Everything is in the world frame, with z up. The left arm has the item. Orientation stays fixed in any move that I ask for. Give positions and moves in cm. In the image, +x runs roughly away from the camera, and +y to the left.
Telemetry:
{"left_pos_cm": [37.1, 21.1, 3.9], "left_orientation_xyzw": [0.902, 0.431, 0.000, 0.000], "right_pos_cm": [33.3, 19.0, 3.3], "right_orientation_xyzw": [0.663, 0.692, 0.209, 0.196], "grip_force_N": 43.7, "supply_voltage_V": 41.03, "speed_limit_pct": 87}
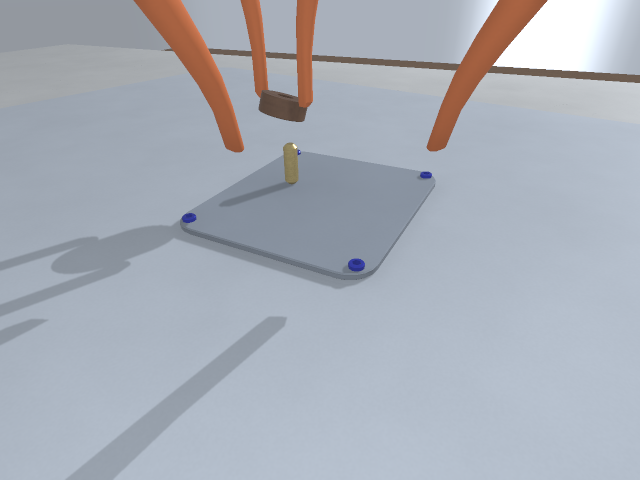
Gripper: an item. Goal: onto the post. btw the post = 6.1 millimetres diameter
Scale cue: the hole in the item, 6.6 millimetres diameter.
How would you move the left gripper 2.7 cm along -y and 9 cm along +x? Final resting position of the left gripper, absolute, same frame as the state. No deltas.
[46.1, 18.4, 3.9]

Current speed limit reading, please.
87%
